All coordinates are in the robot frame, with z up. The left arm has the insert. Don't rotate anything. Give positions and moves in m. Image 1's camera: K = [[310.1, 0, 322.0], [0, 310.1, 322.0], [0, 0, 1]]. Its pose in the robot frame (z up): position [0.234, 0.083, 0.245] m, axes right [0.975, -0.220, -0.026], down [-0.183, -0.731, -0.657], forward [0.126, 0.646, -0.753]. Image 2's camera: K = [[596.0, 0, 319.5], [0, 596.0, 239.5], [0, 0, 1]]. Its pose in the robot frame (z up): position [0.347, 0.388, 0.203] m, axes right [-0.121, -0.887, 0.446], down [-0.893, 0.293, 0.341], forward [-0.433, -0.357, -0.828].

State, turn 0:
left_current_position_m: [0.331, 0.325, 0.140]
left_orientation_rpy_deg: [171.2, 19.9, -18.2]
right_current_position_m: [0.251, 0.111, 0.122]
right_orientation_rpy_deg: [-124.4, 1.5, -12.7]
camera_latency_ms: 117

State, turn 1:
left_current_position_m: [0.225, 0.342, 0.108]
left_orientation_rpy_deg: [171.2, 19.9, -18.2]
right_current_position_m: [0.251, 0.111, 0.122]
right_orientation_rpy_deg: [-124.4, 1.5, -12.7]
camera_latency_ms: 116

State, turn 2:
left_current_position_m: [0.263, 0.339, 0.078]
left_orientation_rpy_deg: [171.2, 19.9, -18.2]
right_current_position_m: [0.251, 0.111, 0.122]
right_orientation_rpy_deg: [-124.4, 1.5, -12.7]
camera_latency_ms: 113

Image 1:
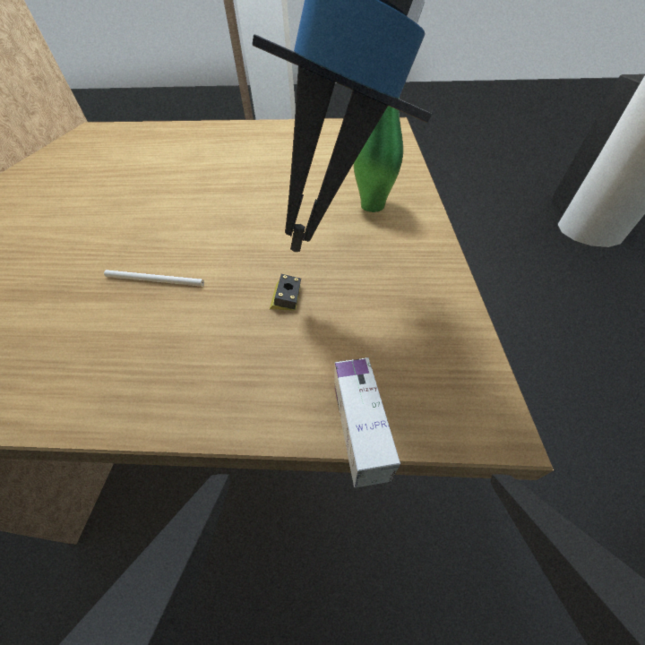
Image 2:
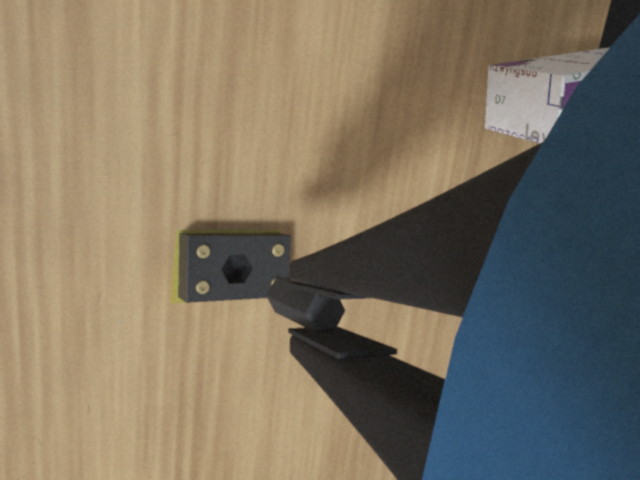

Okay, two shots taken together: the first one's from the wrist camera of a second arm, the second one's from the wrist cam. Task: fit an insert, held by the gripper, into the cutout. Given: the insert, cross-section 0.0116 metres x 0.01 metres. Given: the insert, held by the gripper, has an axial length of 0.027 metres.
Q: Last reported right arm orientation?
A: [-124.4, 1.5, -12.7]
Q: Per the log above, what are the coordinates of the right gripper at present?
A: [0.251, 0.111, 0.122]
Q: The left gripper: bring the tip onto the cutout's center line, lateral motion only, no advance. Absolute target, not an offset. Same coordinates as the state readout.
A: [0.262, 0.335, 0.078]
